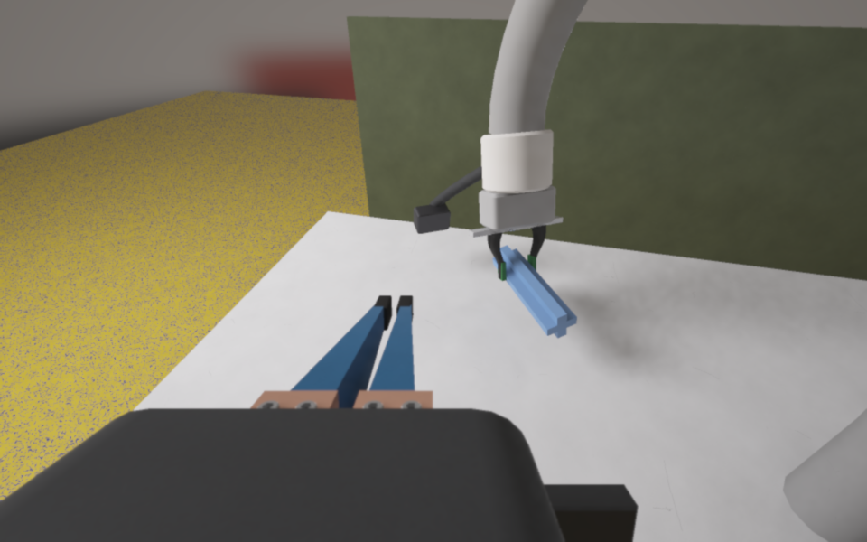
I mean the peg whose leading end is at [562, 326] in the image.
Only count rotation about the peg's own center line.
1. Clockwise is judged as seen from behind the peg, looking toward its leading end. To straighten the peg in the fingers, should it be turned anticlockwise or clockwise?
Anticlockwise
